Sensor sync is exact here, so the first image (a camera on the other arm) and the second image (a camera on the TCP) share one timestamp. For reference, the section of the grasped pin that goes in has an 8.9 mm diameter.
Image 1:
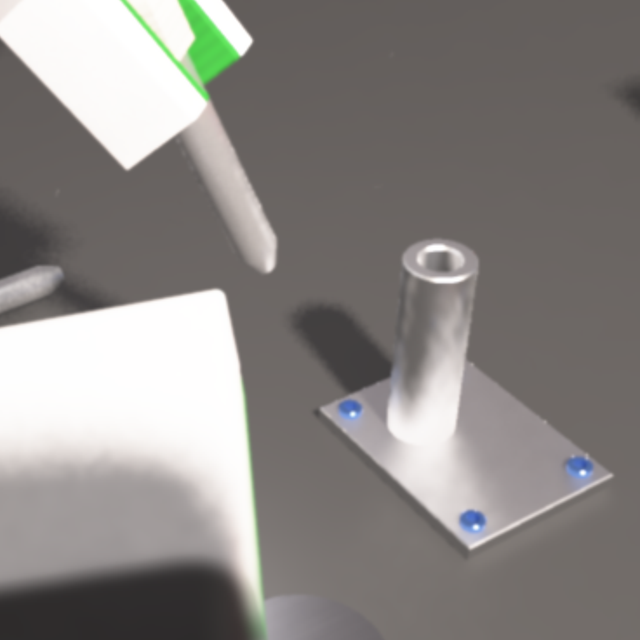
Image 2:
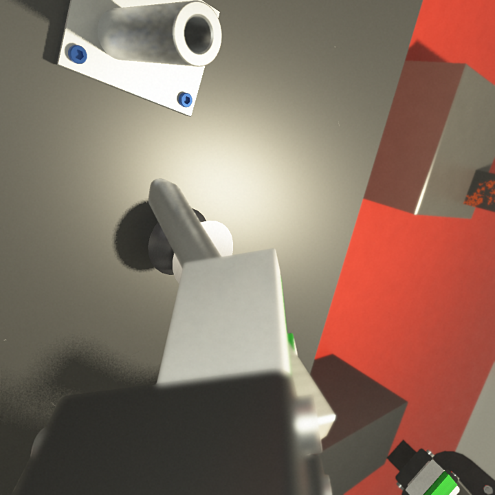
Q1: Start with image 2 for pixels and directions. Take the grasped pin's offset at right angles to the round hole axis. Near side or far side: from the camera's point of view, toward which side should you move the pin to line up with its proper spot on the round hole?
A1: Far side
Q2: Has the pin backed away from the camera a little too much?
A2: No
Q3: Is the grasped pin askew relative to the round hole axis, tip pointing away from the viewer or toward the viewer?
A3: Away
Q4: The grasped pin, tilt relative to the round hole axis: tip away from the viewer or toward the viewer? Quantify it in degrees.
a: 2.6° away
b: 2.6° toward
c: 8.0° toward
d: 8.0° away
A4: d
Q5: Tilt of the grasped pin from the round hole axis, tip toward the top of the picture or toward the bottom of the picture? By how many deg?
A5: Up, 20.4°
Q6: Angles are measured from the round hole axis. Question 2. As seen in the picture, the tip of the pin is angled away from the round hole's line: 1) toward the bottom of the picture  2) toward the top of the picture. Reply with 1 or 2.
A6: 2
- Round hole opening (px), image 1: (440, 259)
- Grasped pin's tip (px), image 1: (264, 265)
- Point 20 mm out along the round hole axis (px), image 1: (449, 180)
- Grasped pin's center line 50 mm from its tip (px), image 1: (170, 75)
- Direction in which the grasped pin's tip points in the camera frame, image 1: [0.40, 0.61, 0.68]
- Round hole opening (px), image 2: (199, 34)
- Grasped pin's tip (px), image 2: (158, 185)
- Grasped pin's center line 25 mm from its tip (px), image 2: (192, 245)
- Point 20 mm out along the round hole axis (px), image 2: (245, 34)
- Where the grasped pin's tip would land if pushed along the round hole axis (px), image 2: (139, 176)
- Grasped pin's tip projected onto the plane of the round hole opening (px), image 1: (264, 306)
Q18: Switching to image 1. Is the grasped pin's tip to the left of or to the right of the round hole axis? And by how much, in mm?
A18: Left, 37.3 mm
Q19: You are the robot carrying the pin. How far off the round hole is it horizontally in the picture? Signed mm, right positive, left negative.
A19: -37.3 mm
